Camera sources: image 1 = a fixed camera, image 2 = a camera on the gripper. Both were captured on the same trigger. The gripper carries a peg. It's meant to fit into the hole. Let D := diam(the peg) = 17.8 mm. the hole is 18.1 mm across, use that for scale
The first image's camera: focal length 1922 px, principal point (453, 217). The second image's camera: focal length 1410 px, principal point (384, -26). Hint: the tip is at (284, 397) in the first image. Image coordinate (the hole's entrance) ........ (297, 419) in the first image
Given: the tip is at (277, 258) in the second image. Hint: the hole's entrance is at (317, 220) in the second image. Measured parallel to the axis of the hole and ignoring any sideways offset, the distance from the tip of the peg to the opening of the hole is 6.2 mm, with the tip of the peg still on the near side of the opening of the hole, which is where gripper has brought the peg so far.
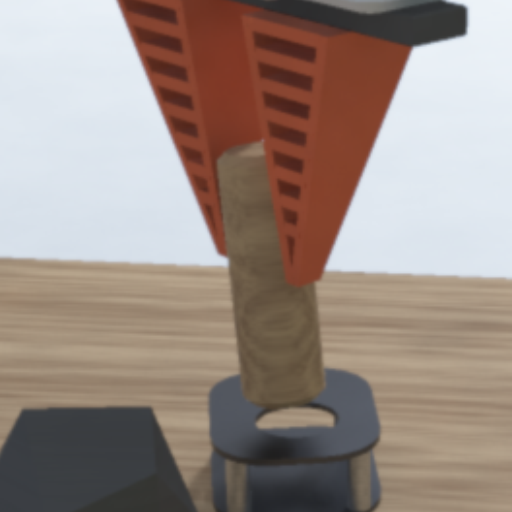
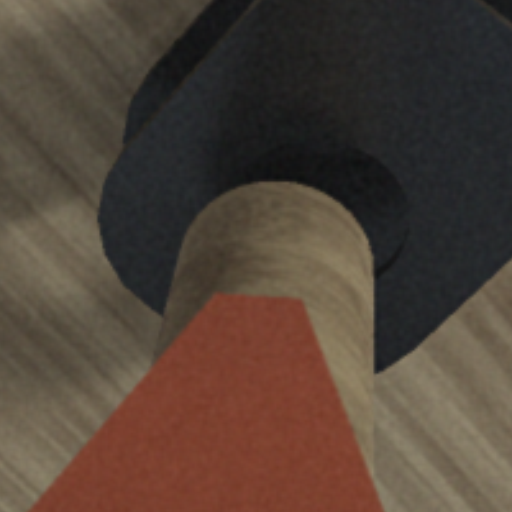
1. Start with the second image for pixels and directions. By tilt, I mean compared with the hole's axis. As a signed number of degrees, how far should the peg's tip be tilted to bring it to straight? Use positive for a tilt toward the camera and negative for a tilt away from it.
+6.7°
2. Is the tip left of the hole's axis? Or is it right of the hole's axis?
Left
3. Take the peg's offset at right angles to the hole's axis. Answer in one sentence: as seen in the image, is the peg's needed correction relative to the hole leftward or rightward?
Its needed correction is rightward.
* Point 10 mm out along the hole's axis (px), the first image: (296, 376)
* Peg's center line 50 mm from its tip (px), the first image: (261, 170)
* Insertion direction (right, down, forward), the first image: [0.00, 0.95, 0.33]
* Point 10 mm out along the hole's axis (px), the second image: (312, 283)
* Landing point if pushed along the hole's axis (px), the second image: (281, 220)
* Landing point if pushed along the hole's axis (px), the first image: (285, 424)
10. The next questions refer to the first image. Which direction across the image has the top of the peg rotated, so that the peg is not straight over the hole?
Left
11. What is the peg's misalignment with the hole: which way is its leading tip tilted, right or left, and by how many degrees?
Right, 4.2 degrees
